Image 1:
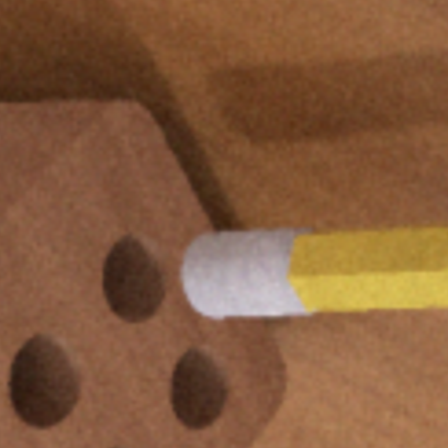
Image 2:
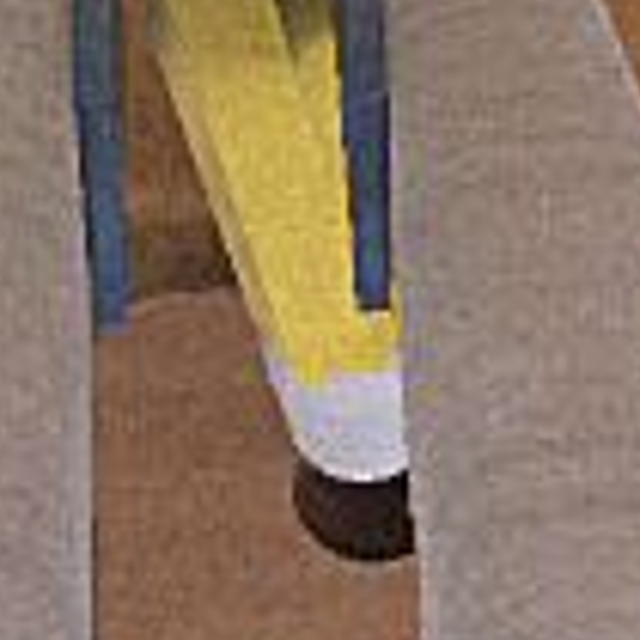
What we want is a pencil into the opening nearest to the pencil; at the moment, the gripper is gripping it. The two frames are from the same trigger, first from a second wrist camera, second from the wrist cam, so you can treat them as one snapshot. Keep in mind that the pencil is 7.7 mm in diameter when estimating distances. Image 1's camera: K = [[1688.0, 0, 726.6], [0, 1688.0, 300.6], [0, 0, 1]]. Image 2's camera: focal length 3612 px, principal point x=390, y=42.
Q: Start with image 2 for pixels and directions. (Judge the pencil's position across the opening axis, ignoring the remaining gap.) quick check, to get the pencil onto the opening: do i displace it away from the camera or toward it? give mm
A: toward the camera, 0.7 mm

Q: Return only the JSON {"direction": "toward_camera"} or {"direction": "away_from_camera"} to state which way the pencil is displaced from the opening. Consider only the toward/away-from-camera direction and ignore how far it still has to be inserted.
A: {"direction": "away_from_camera"}

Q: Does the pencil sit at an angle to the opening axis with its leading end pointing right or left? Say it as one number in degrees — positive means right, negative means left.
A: 4

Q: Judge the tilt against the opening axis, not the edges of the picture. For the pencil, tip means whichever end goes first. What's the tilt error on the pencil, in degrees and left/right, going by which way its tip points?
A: 4° right
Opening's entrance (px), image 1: x=135, y=278
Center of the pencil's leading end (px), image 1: x=204, y=275
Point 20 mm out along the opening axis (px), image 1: x=312, y=283
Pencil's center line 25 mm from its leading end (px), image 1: x=429, y=264
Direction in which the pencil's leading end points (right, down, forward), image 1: [-0.90, 0.03, 0.44]
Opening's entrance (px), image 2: x=375, y=483
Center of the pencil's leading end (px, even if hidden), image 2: x=368, y=413
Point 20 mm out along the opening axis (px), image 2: x=357, y=324
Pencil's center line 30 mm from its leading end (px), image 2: x=283, y=138
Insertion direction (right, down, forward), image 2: [0.04, 0.47, 0.88]
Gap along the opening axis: 0.76 cm
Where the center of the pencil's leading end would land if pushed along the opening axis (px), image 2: x=374, y=470
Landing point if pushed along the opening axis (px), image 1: x=140, y=273
